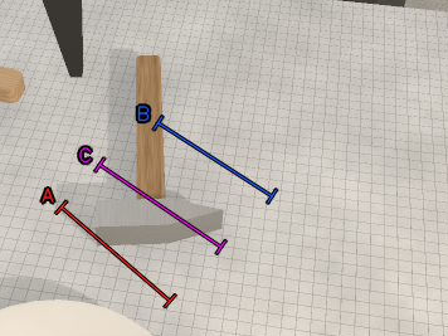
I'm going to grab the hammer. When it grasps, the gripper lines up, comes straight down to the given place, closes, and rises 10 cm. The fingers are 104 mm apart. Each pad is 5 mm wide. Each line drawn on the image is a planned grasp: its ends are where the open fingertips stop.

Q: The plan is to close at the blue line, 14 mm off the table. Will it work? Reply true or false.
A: false
